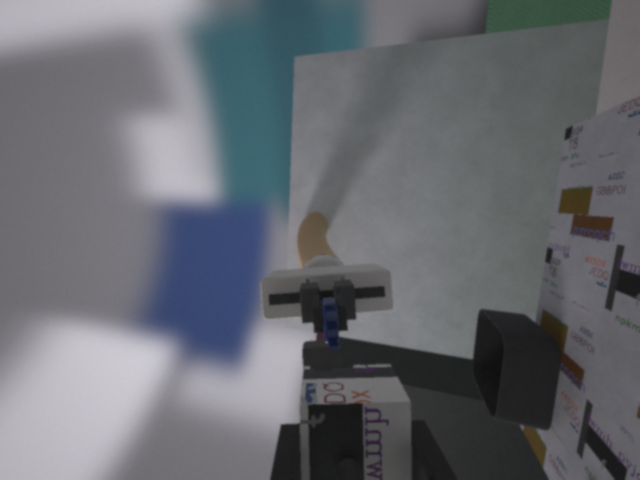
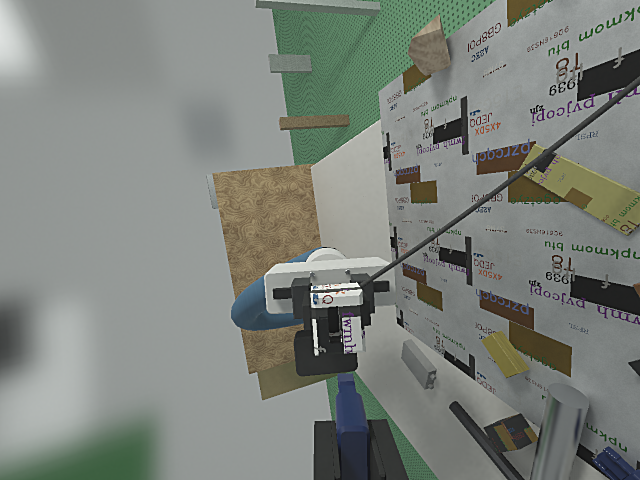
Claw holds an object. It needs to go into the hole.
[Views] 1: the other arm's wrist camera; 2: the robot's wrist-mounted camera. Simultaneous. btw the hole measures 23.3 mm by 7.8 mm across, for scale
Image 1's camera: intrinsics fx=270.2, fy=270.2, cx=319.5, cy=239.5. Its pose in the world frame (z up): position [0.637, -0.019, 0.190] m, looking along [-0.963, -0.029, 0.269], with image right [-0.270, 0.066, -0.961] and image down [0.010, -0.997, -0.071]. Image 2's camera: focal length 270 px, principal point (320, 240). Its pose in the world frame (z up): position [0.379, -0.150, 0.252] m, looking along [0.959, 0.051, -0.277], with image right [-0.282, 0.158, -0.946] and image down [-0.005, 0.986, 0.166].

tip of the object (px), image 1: (333, 333)
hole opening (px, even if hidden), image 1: (340, 412)
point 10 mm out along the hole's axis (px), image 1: (338, 396)
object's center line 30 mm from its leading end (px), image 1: (329, 317)
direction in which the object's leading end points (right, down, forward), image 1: [0.04, 0.03, -1.00]
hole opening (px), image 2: (334, 325)
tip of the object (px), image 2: (345, 396)
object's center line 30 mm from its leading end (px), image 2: (352, 458)
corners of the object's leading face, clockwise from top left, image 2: (337, 373), (353, 373), (353, 419), (338, 419)
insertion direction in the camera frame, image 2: [-0.01, -0.05, 1.00]
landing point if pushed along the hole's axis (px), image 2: (336, 340)
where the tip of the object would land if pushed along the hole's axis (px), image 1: (341, 387)
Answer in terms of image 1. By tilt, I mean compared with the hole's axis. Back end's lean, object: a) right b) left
b
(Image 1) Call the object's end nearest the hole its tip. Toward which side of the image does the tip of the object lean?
Right
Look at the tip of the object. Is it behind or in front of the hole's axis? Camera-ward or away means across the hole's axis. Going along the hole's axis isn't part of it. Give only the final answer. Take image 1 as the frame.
in front
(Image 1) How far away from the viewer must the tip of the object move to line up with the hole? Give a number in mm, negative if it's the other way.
9.8
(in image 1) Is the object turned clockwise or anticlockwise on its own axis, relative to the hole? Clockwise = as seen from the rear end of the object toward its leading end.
clockwise
